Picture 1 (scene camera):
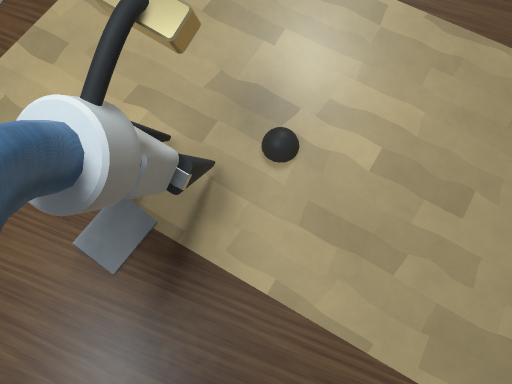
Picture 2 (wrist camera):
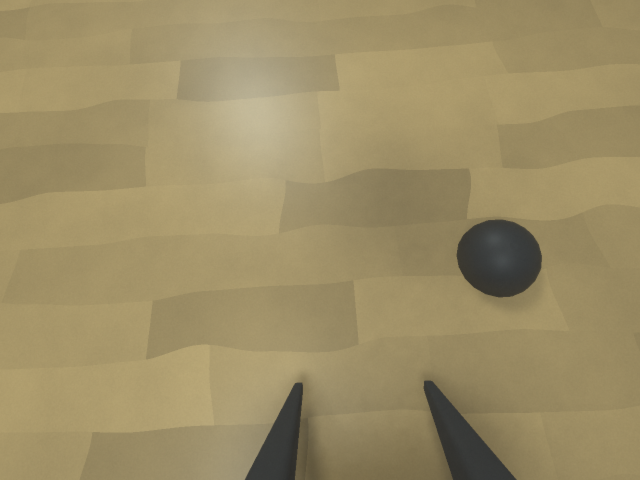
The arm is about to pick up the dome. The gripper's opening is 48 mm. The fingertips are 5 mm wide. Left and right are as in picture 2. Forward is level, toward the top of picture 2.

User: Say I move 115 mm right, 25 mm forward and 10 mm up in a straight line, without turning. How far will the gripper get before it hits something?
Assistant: All the way
